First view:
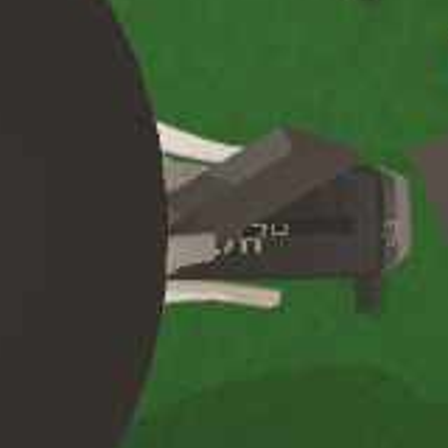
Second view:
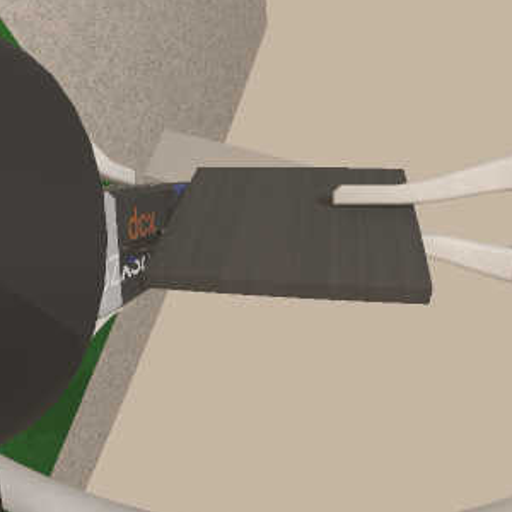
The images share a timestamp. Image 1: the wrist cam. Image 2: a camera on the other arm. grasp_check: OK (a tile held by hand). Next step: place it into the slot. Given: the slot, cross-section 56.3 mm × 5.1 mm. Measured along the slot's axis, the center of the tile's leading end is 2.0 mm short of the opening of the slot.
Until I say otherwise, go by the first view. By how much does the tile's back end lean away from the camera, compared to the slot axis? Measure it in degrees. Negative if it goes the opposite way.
-0.1
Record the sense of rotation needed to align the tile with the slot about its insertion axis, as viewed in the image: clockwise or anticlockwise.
clockwise
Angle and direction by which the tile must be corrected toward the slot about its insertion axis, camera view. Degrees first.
27.0° clockwise
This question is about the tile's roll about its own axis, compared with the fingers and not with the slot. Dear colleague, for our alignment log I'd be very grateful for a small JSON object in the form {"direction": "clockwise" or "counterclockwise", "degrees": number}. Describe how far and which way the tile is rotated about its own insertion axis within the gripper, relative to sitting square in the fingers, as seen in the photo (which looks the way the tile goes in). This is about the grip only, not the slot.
{"direction": "counterclockwise", "degrees": 27.0}
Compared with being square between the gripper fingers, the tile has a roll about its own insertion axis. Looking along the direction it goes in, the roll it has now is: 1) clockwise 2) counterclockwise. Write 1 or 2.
2
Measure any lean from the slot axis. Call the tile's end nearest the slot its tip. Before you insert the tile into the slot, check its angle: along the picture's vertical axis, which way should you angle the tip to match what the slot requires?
Down
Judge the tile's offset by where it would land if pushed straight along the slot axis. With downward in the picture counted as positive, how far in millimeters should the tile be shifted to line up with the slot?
+5 mm
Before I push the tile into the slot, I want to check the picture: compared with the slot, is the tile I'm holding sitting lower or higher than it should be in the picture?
higher
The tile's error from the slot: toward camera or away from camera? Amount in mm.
Toward camera, 5 mm.
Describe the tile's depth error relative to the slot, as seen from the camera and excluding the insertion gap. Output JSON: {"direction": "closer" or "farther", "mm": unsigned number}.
{"direction": "closer", "mm": 5}
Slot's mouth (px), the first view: x=245, y=229
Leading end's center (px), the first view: x=261, y=209
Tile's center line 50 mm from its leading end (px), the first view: x=186, y=219
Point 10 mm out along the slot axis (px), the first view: x=233, y=231
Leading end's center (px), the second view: x=175, y=218
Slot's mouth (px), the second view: x=163, y=238
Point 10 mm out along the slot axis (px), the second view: x=197, y=238
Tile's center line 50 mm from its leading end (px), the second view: x=349, y=222
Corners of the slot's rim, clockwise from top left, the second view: x=119, y=245, x=192, y=218, x=193, y=233, x=121, y=267
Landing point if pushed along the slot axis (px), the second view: x=168, y=218
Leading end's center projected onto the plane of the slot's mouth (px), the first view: x=263, y=209
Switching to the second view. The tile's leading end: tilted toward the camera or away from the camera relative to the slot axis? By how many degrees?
Toward, 0.4°
